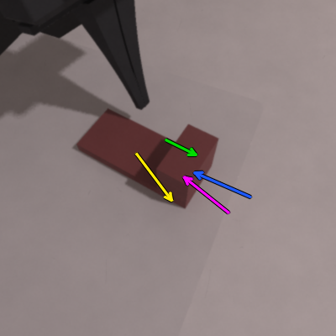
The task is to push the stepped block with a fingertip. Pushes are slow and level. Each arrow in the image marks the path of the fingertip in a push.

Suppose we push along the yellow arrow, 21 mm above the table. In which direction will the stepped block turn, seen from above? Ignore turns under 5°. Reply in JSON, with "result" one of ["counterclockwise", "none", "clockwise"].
{"result": "counterclockwise"}
